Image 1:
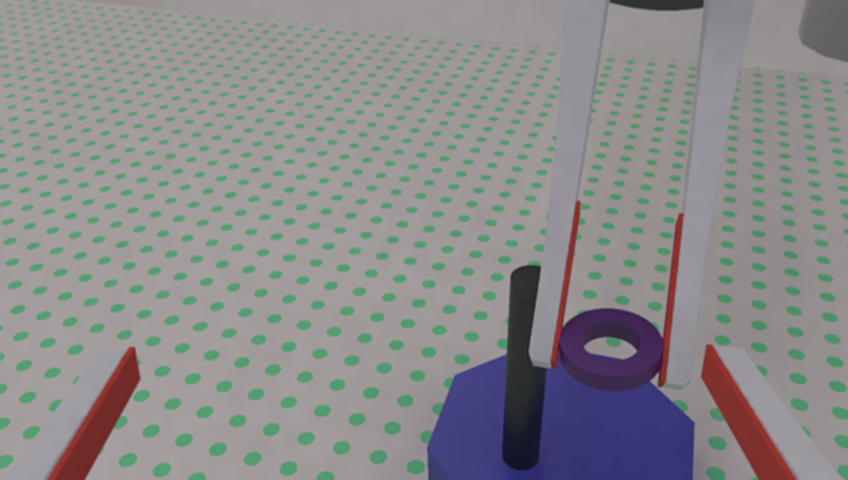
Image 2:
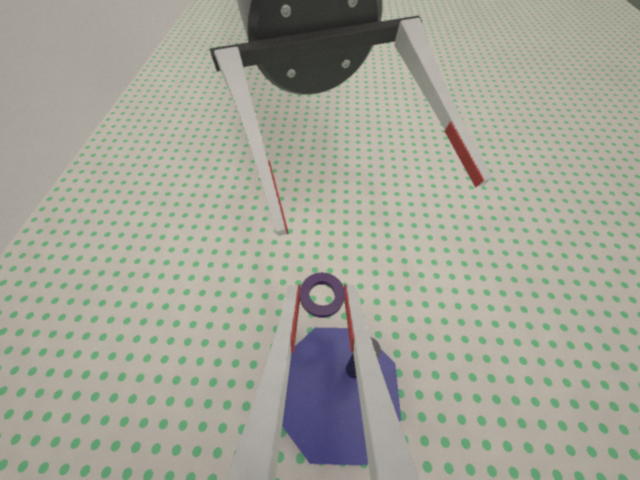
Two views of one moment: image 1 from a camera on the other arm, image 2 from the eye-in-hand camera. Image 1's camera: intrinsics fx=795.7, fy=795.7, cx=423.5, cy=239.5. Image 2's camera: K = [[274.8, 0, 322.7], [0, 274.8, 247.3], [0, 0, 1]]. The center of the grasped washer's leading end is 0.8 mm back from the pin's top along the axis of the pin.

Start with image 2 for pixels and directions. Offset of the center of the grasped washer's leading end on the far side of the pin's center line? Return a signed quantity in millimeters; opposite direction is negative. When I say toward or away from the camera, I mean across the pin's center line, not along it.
16

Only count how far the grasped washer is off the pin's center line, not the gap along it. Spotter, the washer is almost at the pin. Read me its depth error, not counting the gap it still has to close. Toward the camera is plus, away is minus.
-16 mm

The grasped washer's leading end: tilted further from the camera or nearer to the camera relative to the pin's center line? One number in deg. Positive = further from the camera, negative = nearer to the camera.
-1.3

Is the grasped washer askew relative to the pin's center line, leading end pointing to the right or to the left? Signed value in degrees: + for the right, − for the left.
-3.6

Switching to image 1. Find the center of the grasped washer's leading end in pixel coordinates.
(609, 356)

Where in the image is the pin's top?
(532, 278)

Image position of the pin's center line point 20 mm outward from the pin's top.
(537, 199)

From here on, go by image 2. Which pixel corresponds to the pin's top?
(368, 349)

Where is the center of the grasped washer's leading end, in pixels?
(321, 296)

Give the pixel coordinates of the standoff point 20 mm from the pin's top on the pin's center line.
(377, 337)

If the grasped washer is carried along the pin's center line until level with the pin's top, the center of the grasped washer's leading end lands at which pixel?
(321, 297)

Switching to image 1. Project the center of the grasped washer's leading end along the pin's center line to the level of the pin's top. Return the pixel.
(609, 359)

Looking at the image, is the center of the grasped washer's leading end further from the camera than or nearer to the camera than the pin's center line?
nearer

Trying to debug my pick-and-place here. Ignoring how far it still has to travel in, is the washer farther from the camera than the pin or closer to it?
Closer
